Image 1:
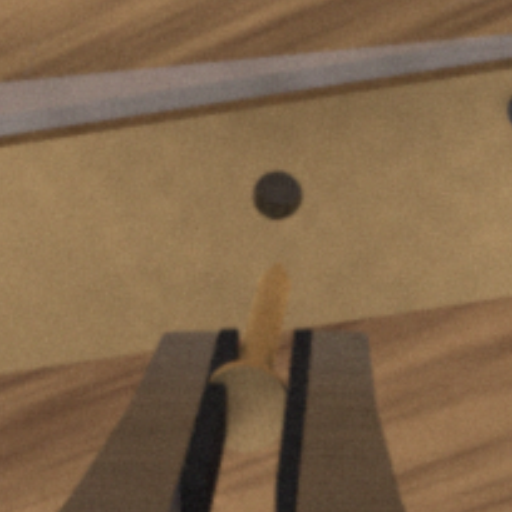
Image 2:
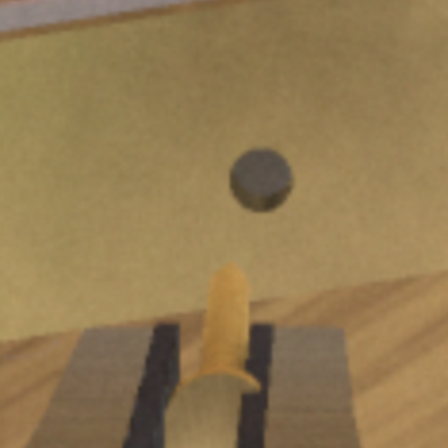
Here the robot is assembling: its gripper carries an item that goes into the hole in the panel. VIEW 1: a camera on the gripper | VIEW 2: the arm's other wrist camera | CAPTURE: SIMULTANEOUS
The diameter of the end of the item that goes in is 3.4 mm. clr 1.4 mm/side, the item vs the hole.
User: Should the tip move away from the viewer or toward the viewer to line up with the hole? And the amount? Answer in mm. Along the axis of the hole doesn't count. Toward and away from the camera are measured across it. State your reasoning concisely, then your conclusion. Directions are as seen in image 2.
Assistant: Image 2: tip at x=231, y=264, hole at x=261, y=180
Image 1: tip at x=279, y=264, hole at x=277, y=195
Let g be the gap along the axis, d the offset away from image 2's camera, and s the offset to the right in image 2
s ≈ -1.5 mm
In image 2 it looks 7.0 mm out along the axis: 0.3 g + 0.95 d + 0.01 s = 7.0
In image 1 it looks 6.9 mm out along the axis: 0.36 g - 0.93 d + 0.02 s = 6.9
Solving: g = 21.1 mm, d = 0.7 mm
=> Toward, 0.7 mm
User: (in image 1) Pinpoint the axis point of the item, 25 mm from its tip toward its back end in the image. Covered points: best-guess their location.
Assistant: x=250, y=383
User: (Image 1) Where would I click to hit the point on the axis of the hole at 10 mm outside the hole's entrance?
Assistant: x=271, y=226
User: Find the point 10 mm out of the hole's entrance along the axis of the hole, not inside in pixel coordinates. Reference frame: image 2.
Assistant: x=256, y=215
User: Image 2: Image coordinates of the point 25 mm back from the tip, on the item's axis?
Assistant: x=220, y=401
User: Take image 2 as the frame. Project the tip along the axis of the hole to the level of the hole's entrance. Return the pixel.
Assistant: x=244, y=183
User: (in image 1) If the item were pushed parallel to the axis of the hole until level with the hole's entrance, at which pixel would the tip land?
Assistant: x=290, y=192
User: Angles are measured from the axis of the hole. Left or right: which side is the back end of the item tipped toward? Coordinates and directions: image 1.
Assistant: Left
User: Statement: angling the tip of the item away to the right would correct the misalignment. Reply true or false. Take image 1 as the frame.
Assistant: false
